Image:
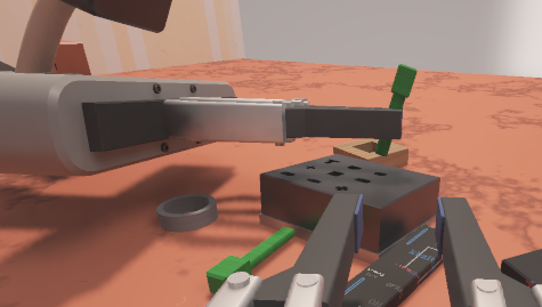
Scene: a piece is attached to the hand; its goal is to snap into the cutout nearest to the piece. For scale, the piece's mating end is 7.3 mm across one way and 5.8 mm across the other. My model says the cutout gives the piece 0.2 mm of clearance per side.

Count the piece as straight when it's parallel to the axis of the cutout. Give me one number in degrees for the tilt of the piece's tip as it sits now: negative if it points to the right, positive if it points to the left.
+14.3°
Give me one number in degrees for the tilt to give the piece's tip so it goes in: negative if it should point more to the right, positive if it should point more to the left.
-14.3°
